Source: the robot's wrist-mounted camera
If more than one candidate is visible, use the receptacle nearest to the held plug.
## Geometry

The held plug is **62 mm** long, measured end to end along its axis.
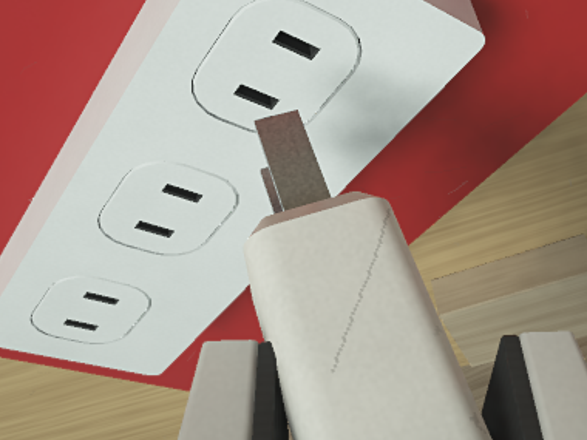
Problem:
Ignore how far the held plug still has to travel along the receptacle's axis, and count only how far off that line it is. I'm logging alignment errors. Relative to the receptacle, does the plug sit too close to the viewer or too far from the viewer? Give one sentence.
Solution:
It sits too close to the viewer.
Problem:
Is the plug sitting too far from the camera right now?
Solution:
No
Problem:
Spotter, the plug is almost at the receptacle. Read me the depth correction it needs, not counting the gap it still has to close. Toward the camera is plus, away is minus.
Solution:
-1 mm
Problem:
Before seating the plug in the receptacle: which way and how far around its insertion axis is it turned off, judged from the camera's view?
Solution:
counterclockwise 35°
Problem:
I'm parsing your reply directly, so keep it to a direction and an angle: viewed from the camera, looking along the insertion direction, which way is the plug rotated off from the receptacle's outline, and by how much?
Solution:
counterclockwise 35°
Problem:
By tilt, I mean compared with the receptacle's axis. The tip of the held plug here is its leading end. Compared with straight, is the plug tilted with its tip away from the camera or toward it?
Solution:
It's tilted with its tip toward the camera.
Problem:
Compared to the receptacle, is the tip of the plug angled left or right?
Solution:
Left.
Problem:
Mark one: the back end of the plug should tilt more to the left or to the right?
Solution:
left
